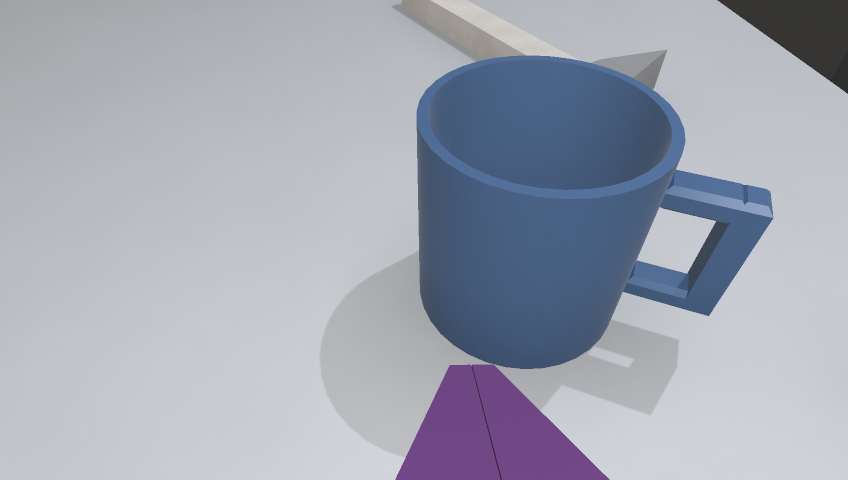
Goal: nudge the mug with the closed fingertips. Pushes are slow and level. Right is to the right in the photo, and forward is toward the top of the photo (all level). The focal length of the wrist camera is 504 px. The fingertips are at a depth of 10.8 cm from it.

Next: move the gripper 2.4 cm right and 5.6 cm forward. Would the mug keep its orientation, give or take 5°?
Yes

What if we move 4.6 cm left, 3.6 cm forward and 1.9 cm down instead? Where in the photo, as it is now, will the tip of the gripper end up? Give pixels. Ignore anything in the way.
[299, 312]

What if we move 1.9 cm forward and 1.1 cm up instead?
[467, 293]

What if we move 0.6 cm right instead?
[496, 398]

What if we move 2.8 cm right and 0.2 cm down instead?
[600, 399]

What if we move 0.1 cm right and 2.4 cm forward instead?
[468, 306]

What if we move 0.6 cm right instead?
[500, 396]

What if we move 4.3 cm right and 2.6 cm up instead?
[720, 324]
